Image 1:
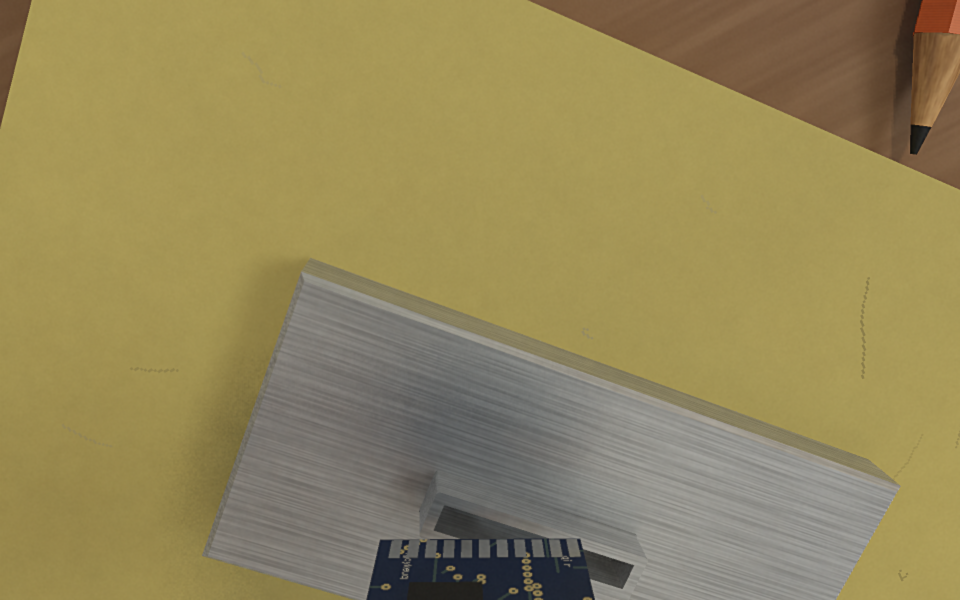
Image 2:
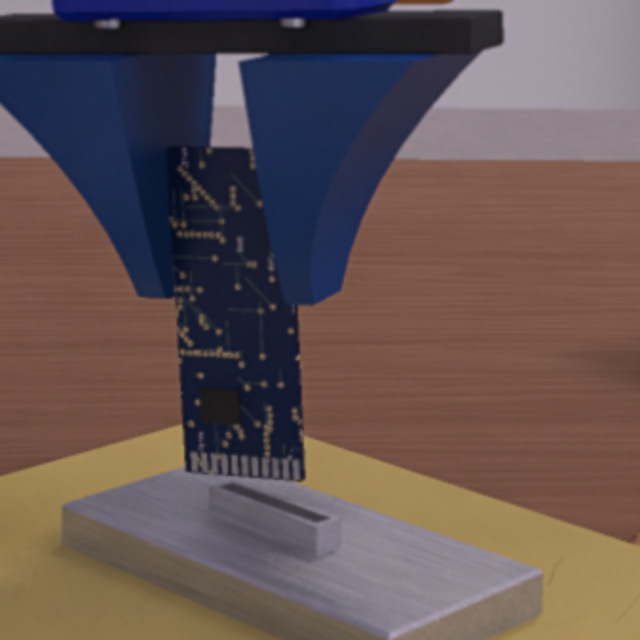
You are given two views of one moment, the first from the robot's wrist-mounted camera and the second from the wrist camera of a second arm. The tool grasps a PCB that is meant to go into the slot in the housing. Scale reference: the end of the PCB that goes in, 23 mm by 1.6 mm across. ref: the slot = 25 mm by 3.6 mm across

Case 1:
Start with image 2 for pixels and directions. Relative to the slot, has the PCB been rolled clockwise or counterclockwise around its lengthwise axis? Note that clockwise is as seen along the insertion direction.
Counterclockwise
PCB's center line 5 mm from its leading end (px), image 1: (480, 569)
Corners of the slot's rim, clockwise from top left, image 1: (444, 505), (634, 565), (622, 589), (433, 530)
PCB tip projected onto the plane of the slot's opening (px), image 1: (478, 530)
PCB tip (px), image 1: (480, 544)
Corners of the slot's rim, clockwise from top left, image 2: (218, 487), (233, 482), (331, 518), (316, 523)
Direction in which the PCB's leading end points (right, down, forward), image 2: [0.03, 0.97, 0.23]
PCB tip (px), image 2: (244, 476)
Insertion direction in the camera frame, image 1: [-0.07, -0.26, 0.96]
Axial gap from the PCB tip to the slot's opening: 3.0 mm
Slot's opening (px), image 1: (535, 548)
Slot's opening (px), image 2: (273, 502)
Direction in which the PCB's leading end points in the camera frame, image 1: [0.00, -0.24, 0.97]
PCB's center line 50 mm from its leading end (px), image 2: (230, 199)

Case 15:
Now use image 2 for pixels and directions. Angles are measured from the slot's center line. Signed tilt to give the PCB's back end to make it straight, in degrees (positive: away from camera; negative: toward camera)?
-3°

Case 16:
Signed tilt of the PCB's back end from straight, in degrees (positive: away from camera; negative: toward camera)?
+3°
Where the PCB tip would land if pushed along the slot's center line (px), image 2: (244, 491)

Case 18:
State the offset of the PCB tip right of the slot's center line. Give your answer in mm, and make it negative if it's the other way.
-5.2

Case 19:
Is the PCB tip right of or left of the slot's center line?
Left

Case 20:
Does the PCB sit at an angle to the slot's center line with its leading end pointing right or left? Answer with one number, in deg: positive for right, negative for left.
3

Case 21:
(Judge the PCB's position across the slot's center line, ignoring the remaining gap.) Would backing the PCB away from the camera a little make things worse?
Yes

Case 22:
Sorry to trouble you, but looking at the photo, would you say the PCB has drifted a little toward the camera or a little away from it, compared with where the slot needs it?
away

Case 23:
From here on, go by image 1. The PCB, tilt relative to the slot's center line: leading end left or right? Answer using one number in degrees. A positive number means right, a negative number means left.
4

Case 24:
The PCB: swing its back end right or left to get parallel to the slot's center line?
Right

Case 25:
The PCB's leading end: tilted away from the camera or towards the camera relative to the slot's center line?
Away
